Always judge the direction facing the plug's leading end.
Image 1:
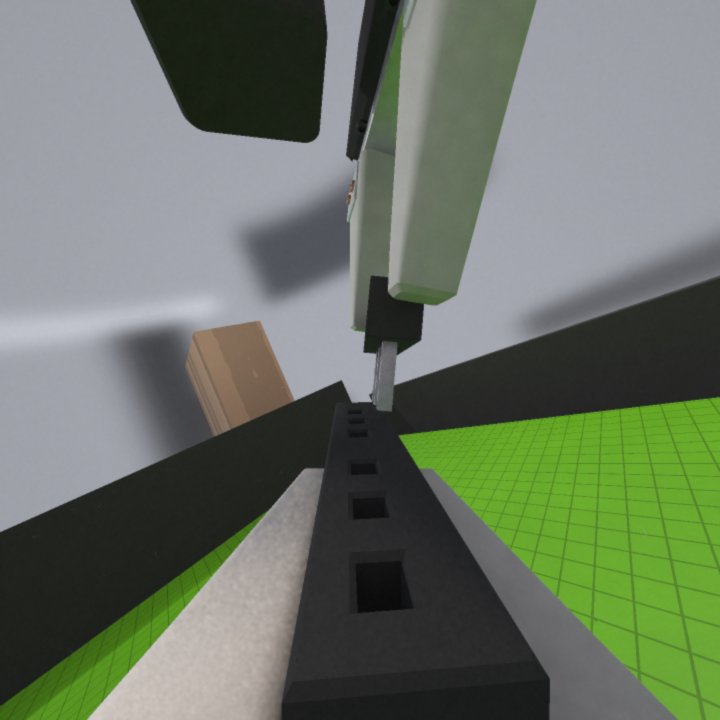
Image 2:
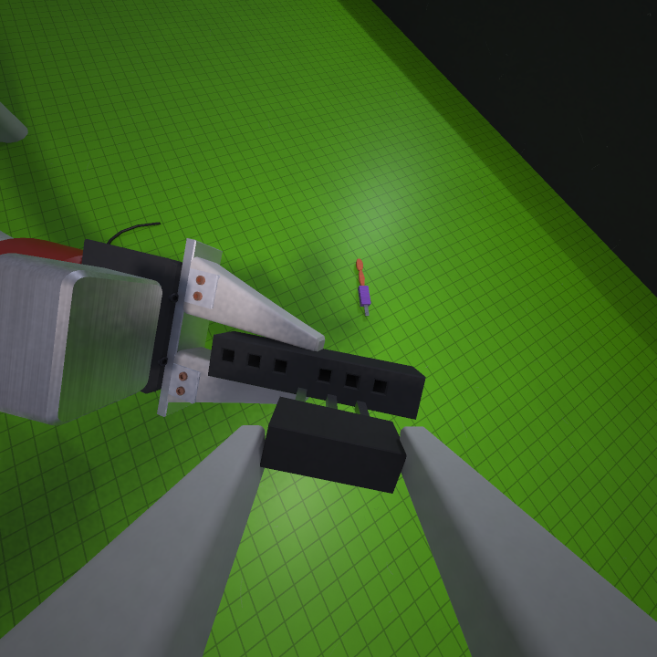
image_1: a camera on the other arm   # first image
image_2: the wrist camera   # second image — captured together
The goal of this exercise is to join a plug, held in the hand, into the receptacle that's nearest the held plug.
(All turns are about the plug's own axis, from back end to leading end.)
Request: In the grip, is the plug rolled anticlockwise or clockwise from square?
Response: anticlockwise
